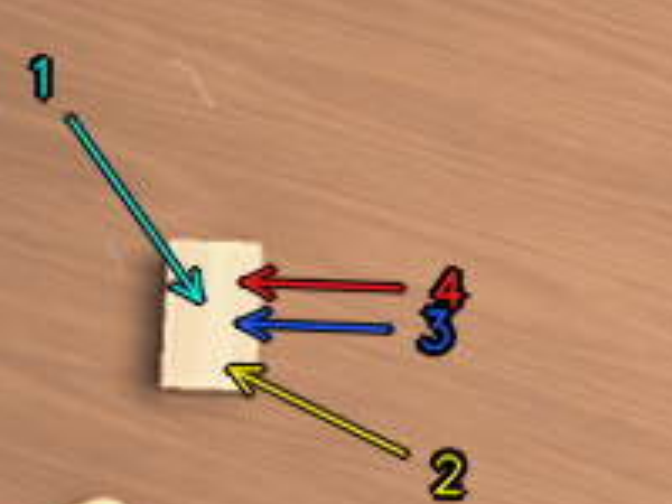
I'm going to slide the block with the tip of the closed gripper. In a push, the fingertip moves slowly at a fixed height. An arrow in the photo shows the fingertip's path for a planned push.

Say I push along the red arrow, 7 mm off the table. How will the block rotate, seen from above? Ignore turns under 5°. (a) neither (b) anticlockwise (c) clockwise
b
